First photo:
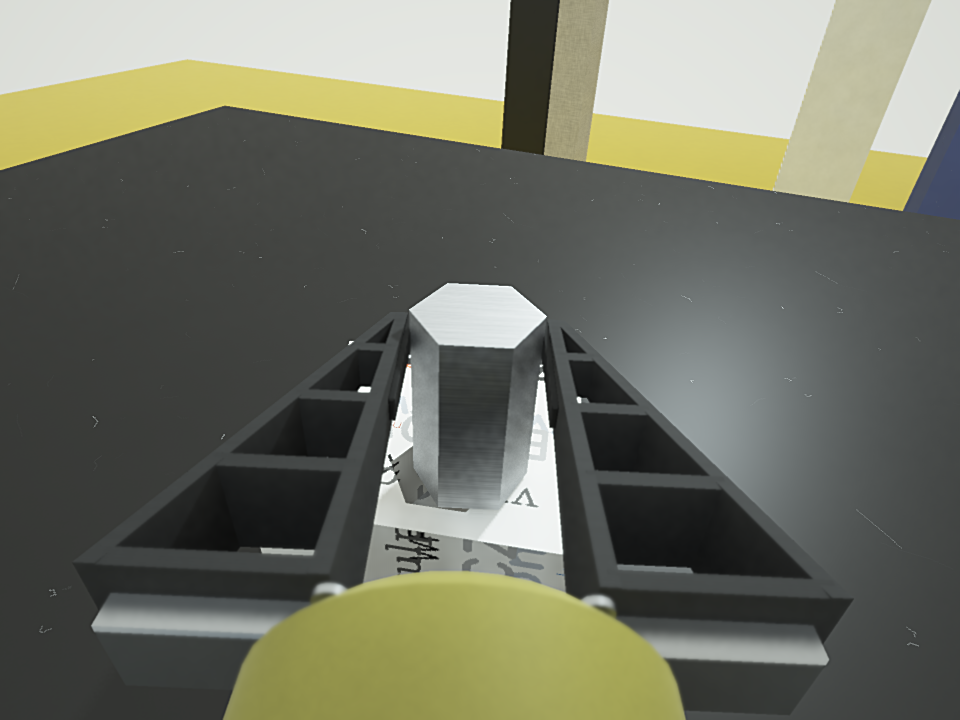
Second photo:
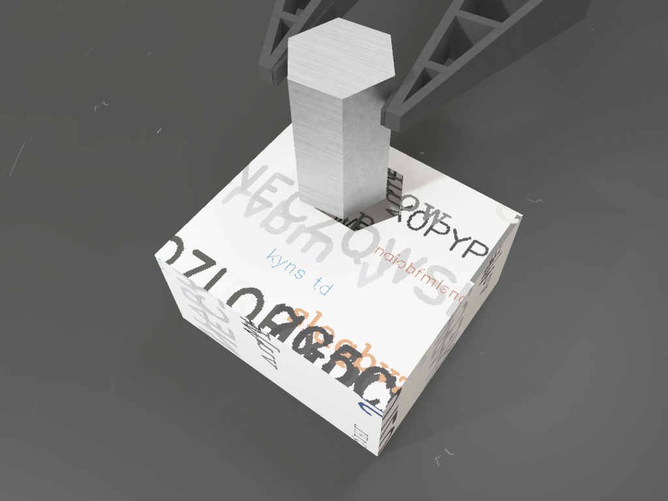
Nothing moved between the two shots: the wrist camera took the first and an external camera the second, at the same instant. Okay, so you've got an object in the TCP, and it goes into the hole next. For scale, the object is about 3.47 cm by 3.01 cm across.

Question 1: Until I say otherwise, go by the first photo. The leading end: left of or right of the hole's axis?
right

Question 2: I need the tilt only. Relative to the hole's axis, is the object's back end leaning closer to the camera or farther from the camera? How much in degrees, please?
0.0 degrees

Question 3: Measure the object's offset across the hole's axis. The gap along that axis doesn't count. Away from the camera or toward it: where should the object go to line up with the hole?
Away from it

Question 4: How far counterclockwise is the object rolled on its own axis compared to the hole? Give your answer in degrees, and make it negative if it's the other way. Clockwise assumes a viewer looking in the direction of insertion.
7.8
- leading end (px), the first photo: (470, 470)
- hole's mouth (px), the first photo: (446, 470)
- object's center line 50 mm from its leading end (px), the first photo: (477, 331)
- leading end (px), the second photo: (341, 180)
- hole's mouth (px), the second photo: (359, 191)
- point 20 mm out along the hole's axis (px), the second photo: (360, 153)
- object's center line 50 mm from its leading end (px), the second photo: (340, 71)
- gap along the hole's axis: 1.2 mm
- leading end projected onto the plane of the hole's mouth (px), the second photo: (341, 182)
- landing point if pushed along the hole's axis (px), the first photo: (470, 472)

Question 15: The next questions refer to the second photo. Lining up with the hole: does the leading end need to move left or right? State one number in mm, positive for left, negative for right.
-6.2

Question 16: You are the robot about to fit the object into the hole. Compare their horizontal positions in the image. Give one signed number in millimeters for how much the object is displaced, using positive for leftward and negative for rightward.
+6.2 mm
